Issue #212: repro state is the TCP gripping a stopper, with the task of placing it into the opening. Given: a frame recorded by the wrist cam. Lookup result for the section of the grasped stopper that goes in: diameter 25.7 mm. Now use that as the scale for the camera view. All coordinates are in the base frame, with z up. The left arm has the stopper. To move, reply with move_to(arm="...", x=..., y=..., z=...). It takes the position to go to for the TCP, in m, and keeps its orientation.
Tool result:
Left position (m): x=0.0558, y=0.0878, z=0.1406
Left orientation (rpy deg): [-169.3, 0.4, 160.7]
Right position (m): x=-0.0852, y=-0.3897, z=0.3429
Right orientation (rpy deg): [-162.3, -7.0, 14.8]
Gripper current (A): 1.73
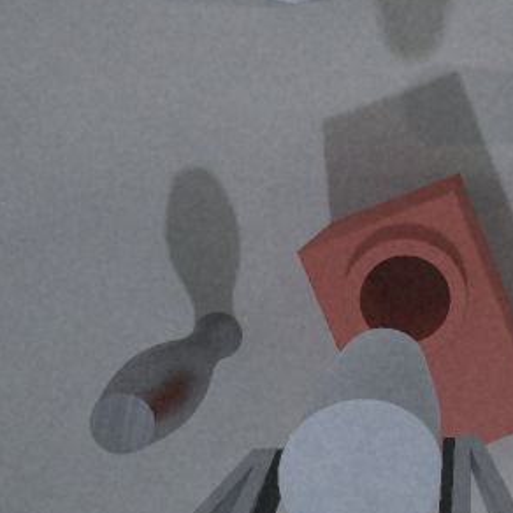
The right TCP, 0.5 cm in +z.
move_to(arm="right", x=-0.0852, y=-0.3897, z=0.3479)
